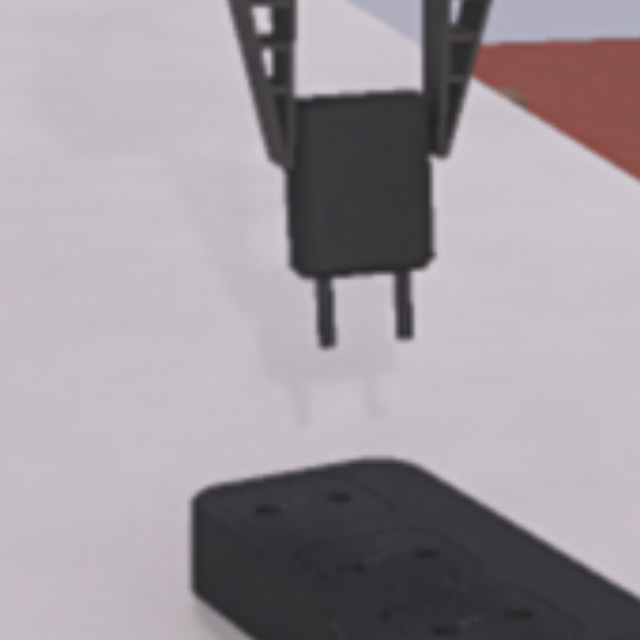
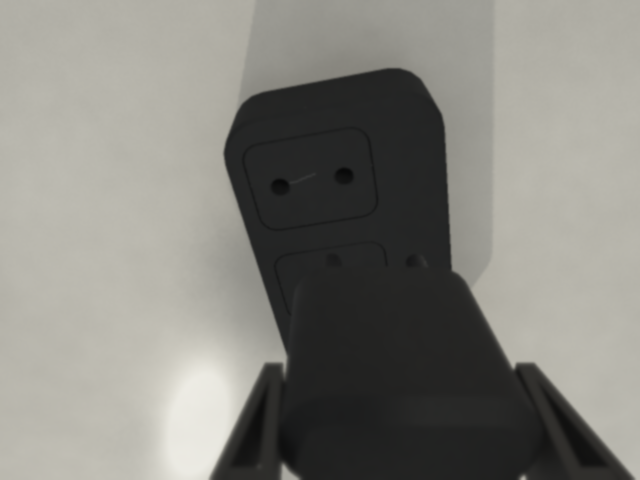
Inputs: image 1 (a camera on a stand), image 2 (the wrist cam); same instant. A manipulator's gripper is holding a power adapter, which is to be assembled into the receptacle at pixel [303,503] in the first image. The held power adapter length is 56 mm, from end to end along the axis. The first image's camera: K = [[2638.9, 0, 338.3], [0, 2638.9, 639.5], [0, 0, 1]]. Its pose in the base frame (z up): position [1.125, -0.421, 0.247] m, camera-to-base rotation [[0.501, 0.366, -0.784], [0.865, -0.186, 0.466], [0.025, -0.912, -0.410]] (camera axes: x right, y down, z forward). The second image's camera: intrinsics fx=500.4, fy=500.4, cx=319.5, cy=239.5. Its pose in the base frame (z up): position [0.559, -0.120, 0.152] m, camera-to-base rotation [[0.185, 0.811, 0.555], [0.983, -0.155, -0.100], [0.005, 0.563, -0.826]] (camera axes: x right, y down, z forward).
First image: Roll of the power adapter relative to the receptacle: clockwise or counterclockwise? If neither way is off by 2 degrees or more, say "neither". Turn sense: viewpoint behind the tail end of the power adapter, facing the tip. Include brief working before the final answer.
Across its tip, its midline runs from x=318, y=348 to x=413, y=339
Matched to the receptacle, that would run from x=322, y=349 to x=409, y=338
So it's rolled about 11° clockwise
Final answer: clockwise
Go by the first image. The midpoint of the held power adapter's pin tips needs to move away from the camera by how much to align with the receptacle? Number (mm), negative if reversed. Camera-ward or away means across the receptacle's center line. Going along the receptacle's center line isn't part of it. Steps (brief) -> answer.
The first image: tip at x=366, y=344, receptacle at x=303, y=503
The second image: tip at x=373, y=261, receptacle at x=312, y=182
Let g be the gap along the axis, d the offset away from the first image's camera, and s the offset to the right in the first image
s ≈ 13.6 mm
In the first image it looks 36.8 mm out along the axis: 0.93 g + 0.36 d = 36.8
In the second image it looks 17.7 mm out along the axis: 0.47 g - 0.84 d + 0.28 s = 17.7
Solving: g = 37.8 mm, d = 4.6 mm
Final answer: -4.6
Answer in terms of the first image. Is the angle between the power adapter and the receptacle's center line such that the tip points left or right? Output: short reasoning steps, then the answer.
Tip at x=366, y=344
50 mm back along its center line: x=355, y=122
If it were straight, that would be at x=373, y=128
The difference has a component of 17.2 px left
At about 4.48 px/mm, that's 17.2 / 4.48 = 3.8 mm
Its tail end leans asin(3.8 / 50) = 4° that way, so its tip points right
Final answer: right
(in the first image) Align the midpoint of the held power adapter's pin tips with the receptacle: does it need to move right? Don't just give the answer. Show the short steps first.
Tip at x=366, y=344, receptacle at x=303, y=503
Gap along the axis ≈ 37.8 mm
Pushed straight in, it lands at x=361, y=498
Its miss has a component of 57.9 px right
Scale that way ≈ 4.27 px/mm
Offset = 57.9 / 4.27 = 13.6 mm
Final answer: no
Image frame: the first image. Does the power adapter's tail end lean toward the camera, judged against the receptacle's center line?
no
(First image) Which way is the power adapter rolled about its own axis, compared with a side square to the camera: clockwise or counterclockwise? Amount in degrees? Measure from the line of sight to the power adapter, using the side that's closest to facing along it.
counterclockwise, 20 degrees
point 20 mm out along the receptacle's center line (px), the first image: x=305, y=422
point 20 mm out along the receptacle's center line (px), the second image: x=311, y=218
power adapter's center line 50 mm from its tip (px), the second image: x=405, y=421
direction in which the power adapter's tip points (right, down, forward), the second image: [0.01, -0.40, 0.92]
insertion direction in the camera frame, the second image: [-0.01, -0.56, 0.83]
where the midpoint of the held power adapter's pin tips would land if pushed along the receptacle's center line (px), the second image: x=361, y=183
